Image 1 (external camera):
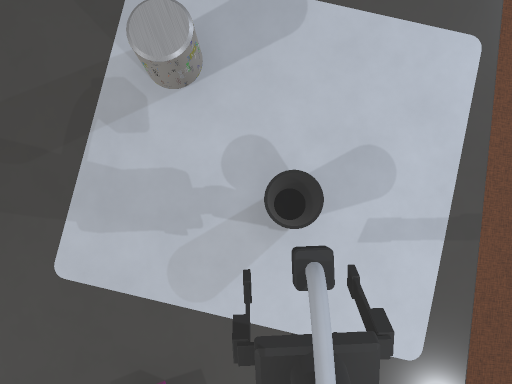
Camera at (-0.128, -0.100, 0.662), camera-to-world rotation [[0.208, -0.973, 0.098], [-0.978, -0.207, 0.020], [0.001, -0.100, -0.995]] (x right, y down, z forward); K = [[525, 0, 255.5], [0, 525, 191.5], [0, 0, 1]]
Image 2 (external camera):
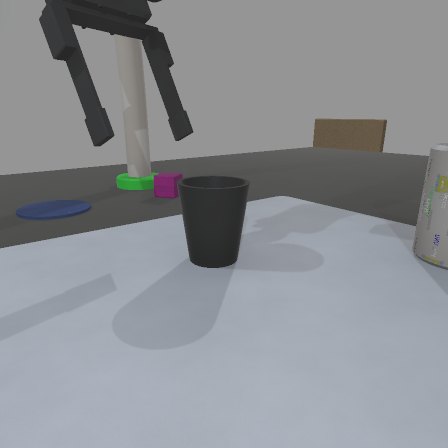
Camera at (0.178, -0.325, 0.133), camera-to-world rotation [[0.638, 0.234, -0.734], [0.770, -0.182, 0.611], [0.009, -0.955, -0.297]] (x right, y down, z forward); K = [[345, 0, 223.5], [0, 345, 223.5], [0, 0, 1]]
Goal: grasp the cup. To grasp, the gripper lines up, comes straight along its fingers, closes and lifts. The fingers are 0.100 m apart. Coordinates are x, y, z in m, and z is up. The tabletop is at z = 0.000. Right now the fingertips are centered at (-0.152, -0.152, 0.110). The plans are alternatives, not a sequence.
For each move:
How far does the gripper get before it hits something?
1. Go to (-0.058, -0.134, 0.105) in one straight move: All the way
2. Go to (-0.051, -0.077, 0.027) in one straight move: About 0.071 m
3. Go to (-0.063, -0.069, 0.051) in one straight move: About 0.076 m
